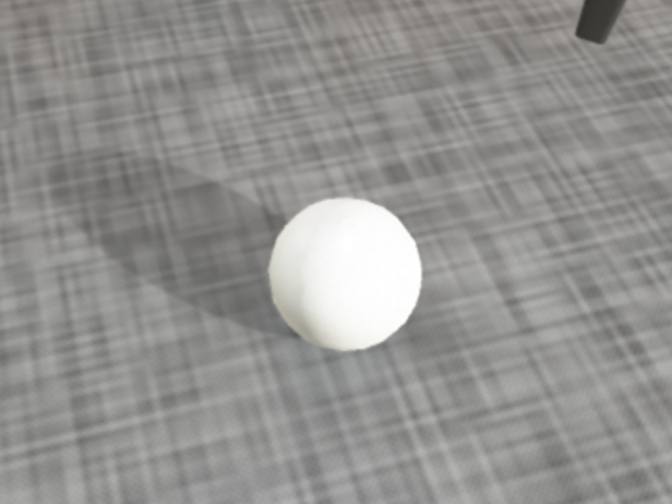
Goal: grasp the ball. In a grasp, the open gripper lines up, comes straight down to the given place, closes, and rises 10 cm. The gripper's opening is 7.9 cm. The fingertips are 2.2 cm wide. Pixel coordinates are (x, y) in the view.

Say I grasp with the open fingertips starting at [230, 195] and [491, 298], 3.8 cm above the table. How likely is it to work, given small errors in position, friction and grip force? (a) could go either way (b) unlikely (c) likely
b
